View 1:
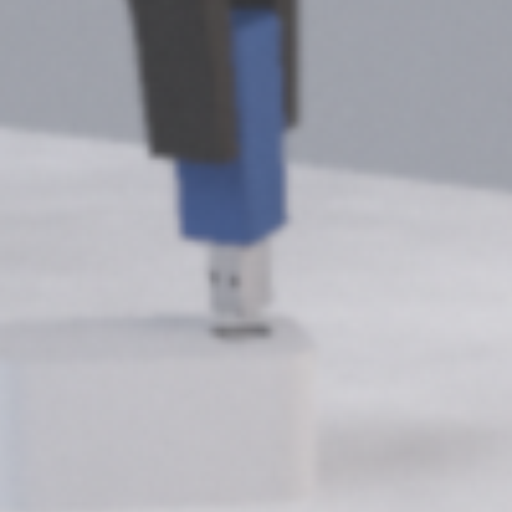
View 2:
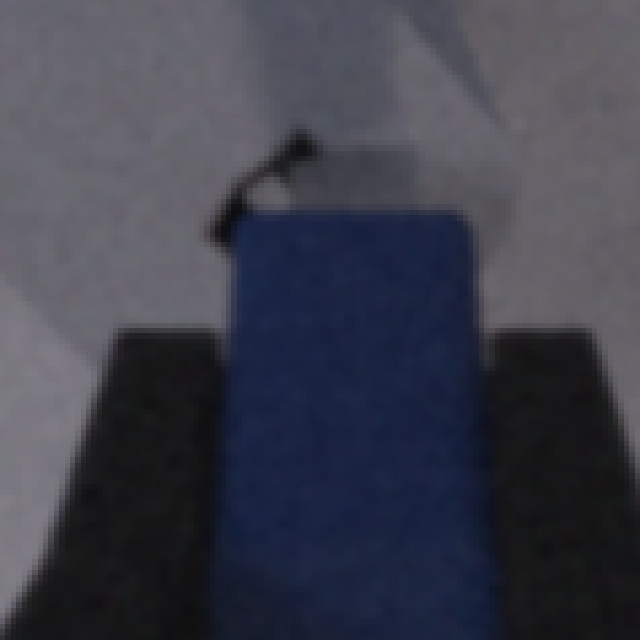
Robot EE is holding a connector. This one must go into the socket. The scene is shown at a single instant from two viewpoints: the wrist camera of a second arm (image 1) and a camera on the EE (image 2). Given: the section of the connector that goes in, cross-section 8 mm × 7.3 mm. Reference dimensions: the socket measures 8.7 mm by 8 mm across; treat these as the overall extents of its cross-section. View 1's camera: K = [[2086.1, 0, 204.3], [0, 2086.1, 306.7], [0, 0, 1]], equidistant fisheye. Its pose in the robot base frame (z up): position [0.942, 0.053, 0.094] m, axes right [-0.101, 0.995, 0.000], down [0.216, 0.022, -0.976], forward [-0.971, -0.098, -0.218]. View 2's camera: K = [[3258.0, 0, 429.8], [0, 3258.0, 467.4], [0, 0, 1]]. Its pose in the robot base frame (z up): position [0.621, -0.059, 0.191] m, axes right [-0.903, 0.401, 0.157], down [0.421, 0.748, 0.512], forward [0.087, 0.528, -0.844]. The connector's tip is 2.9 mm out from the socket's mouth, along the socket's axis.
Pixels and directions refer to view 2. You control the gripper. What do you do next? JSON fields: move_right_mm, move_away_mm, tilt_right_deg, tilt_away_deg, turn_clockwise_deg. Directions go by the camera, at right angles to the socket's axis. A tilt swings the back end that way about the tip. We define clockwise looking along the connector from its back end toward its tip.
{"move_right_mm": -3.7, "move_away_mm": 1.5, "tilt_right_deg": 8, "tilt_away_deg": 1, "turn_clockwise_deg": -38}
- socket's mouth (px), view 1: x=241, y=332
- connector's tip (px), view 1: x=238, y=307
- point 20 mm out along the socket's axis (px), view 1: x=242, y=201
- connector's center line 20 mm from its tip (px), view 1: x=231, y=181
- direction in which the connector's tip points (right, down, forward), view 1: [0.06, 0.94, 0.34]
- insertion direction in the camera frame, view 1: [0.00, 0.98, 0.22]
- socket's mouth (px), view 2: x=293, y=227
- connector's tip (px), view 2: x=354, y=210
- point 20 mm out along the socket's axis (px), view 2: x=339, y=397
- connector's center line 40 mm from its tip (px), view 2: x=354, y=602
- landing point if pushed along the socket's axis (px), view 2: x=347, y=187
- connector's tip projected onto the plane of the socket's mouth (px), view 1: x=238, y=326
